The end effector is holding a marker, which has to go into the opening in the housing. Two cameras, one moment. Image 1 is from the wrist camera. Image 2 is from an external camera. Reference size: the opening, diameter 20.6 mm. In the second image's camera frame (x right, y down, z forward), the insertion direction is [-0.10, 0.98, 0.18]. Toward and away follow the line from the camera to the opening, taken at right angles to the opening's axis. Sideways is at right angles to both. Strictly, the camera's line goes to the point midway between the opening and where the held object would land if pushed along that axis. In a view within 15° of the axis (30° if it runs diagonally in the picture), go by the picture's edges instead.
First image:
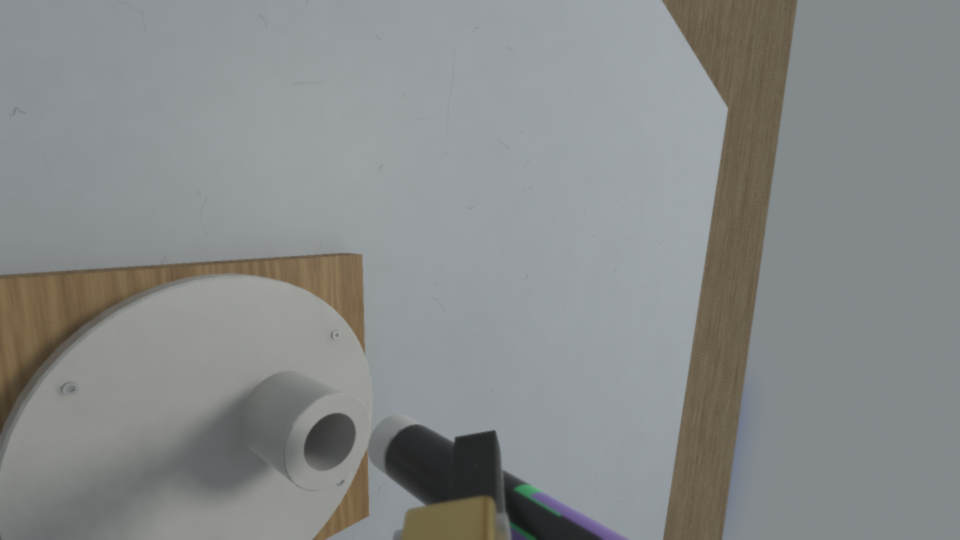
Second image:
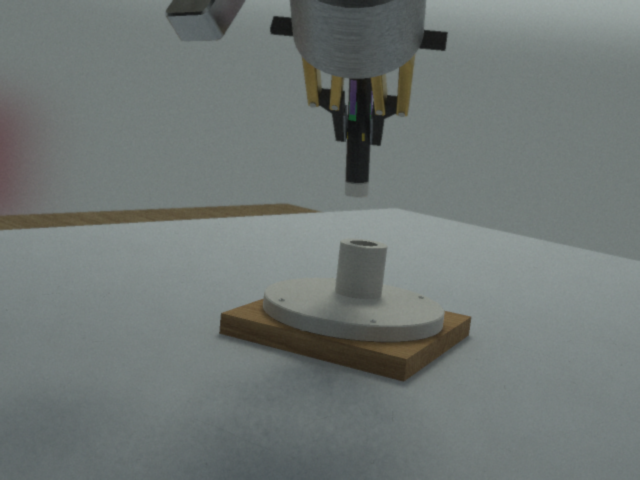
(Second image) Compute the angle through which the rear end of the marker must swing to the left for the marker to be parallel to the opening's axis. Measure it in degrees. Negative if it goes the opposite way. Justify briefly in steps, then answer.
Leading end at (356, 195)
50 mm back along its center line: (359, 126)
If it were straight, that would be at (364, 126)
The difference has a component of 4.7 px to the left
At about 1.4 px/mm, that's 4.7 / 1.4 = 3.4 mm
Its rear end leans asin(3.4 / 50) = 4° that way, so its leading end points to the right
Final answer: -4
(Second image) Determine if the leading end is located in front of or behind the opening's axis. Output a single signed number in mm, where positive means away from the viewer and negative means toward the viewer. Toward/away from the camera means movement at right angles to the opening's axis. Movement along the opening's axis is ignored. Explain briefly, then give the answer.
The second image: leading end at (356, 195), opening at (363, 243)
The first image: leading end at (391, 440), opening at (330, 441)
Let g be the gap along the axis, d the offset away from the second image's camera, and s the offset to the right in the second image
s ≈ -9.2 mm
In the second image it looks 33.8 mm out along the axis: 0.98 g + 0.18 d = 33.8
In the first image it looks -9.1 mm across the axis (down is positive): -0.92 d + 0.39 s = -9.1
Solving: g = 33.4 mm, d = 6.0 mm
Final answer: +6.0
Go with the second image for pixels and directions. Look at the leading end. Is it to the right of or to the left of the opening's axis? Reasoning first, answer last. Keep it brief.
Leading end at (356, 195), opening at (363, 243)
Gap along the axis ≈ 33.3 mm
Pushed straight in, it lands at (351, 240)
Its miss has a component of 12.7 px to the left
Scale that way ≈ 1.37 px/mm
Offset = 12.7 / 1.37 = 9.3 mm
Final answer: Left
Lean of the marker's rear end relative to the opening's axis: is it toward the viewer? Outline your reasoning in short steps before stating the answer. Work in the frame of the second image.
If it were straight, the marker would be seen about 83° from end-on
It's seen about 77° from end-on
Its rear end leans 83 - 77 = 6° toward the viewer, so its leading end points away from the viewer
Final answer: Yes
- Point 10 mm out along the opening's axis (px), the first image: (346, 450)
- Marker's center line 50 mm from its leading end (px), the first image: (501, 512)
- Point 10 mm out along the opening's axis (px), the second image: (365, 229)
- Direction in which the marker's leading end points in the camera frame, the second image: [-0.03, 0.96, 0.27]
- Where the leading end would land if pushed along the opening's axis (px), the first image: (334, 411)
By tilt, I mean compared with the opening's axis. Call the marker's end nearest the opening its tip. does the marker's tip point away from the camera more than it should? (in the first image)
yes
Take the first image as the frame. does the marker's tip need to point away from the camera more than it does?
no
